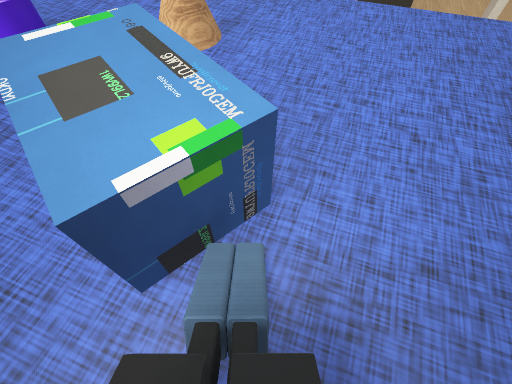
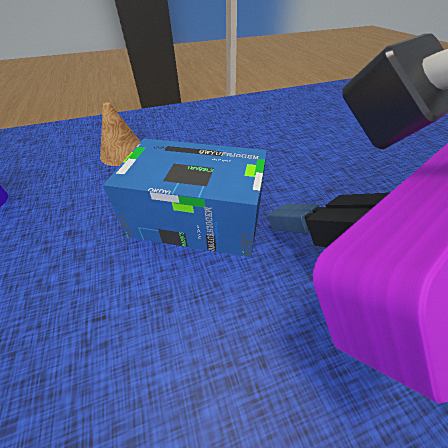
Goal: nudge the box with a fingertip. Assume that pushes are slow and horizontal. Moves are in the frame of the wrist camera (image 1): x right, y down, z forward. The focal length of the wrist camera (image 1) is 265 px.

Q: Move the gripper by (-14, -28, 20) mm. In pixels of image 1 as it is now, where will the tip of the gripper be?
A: (207, 185)

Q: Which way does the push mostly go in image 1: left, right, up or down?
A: up

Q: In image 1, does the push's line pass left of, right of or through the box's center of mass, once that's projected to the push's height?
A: Right of it

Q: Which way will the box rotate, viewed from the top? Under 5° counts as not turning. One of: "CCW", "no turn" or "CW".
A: CCW
